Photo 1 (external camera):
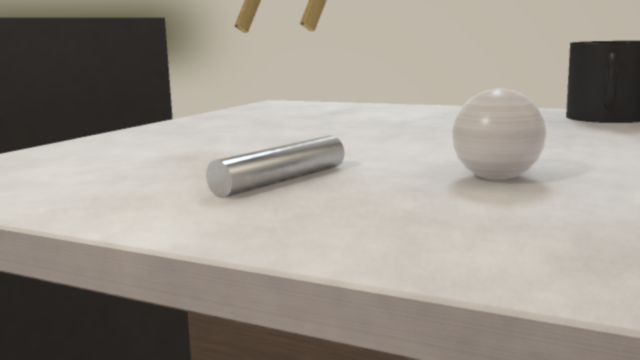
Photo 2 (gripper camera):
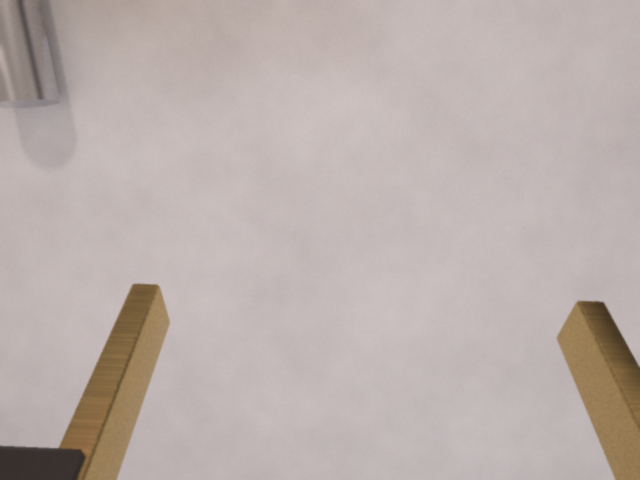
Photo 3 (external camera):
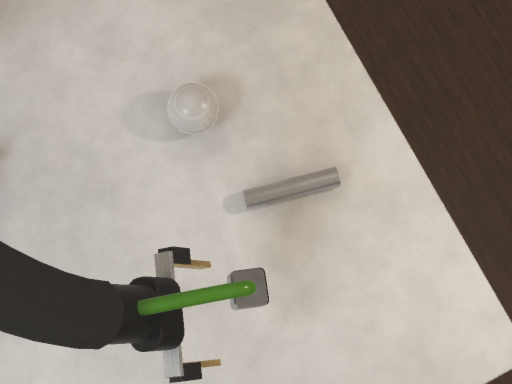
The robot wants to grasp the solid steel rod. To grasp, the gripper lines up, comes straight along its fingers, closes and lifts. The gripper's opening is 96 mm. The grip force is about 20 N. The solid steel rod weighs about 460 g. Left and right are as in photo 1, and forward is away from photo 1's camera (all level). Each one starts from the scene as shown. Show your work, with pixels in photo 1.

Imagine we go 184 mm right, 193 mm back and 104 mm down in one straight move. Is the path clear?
Path of the gripper's tip: (271, 29) to (521, 174)
Height above the table: 107 mm to 3 mm
After 184 mm, a finger hits the ball at (471, 115).
Answer: No

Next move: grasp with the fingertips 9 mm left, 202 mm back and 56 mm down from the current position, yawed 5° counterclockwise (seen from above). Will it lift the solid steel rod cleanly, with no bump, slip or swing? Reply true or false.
Open fingertips: (197, 110) and (290, 119)
Their height above the table: 51 mm
Way in: clear.
Between the pads: nothing. They close 26 mm short of it.
Answer: false

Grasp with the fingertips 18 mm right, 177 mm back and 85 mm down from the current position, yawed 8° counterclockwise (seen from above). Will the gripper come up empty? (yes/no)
Open fingertips: (239, 143) and (336, 156)
Their height above the table: 22 mm
Way in: clear.
The fingers overlap it by 7 mm from their tips.
They meet a corner or a slope.
That's too steep for friction to hold.
Answer: yes
